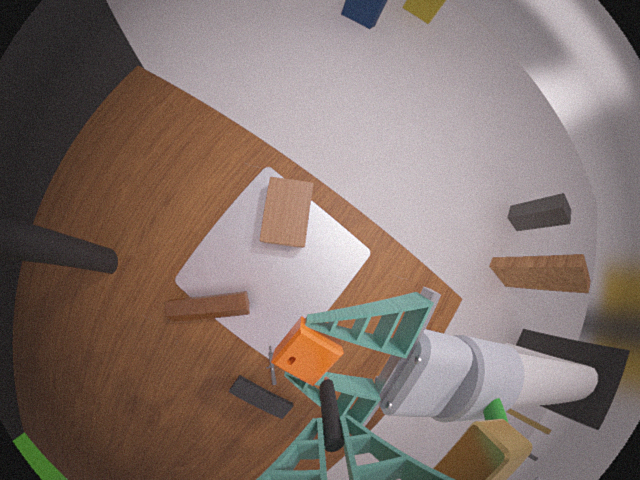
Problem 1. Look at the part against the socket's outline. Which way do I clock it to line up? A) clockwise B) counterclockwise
A
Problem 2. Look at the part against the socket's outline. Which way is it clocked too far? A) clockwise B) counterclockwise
B
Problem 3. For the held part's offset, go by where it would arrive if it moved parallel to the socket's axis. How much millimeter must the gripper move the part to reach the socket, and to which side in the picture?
17.4 mm to the left
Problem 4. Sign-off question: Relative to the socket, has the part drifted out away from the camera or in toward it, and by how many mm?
Out away from the camera, 10.8 mm
